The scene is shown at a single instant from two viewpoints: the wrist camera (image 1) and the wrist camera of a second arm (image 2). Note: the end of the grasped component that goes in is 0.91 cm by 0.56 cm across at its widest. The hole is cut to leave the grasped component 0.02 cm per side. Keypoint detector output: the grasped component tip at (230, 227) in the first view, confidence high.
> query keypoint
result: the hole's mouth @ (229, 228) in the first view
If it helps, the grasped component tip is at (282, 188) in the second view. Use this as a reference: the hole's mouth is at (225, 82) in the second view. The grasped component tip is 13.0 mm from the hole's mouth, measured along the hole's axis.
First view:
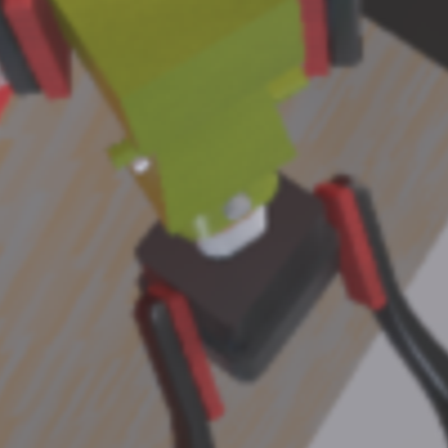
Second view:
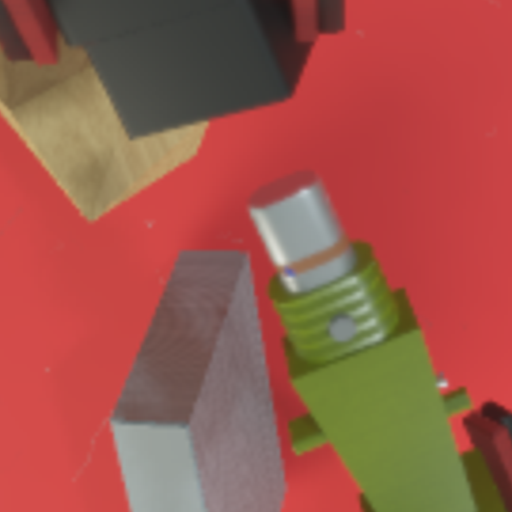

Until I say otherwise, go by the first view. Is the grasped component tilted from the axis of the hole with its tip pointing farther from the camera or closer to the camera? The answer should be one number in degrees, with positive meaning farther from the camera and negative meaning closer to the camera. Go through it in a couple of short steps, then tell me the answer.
If it were straight, the grasped component would be seen about 20° from end-on
It's seen about 20° from end-on
Its back end leans 20 - 20 = 0°
Answer: 0

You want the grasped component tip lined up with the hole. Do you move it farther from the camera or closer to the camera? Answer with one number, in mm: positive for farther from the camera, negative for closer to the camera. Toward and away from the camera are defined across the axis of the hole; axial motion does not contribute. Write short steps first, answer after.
The first view: tip at (230, 227), hole at (229, 228)
The second view: tip at (282, 188), hole at (225, 82)
Let g be the gap along the axis, d the offset away from the first view's camera, and s the offset to the right in the first view
s ≈ 0.2 mm
In the first view it looks 0.1 mm out along the axis: 0.34 g + 0.94 d = 0.1
In the second view it looks 13.8 mm out along the axis: 0.92 g - 0.37 d + 0.08 s = 13.8
Solving: g = 13.1 mm, d = -4.6 mm
Answer: 4.6

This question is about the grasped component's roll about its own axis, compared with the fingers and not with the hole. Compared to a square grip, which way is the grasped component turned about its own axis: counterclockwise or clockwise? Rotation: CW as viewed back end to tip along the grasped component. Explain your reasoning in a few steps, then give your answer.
Across its tip, its midline runs from (201, 246) to (260, 209)
Square in the fingers, that would run from (196, 230) to (265, 225)
So it's rolled about 29° counterclockwise
Answer: counterclockwise

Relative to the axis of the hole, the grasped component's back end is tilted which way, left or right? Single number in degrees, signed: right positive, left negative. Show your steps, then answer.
Tip at (230, 227)
50 mm back along its center line: (181, 47)
If it were straight, that would be at (181, 47)
The difference has a component of 0.0 px left
At about 10.7 px/mm, that's 0.0 / 10.7 = 0.0 mm
Its back end leans asin(0.0 / 50) = 0° that way
Answer: 0

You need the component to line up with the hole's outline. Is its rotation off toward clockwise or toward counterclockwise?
It's off toward clockwise.

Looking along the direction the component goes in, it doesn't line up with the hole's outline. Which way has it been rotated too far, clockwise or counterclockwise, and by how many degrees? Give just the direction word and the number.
clockwise 20

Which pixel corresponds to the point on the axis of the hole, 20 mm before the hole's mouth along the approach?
(213, 172)

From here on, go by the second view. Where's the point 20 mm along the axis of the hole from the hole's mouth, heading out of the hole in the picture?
(290, 222)

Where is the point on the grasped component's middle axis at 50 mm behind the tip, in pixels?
(430, 509)

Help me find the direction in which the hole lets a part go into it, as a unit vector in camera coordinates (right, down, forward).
[-0.39, -0.87, -0.31]

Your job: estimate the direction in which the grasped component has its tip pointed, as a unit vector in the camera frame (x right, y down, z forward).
[-0.39, -0.87, -0.31]

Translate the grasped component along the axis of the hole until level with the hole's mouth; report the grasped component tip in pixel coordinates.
(238, 93)

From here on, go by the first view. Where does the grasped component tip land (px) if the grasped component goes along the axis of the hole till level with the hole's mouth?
(240, 261)
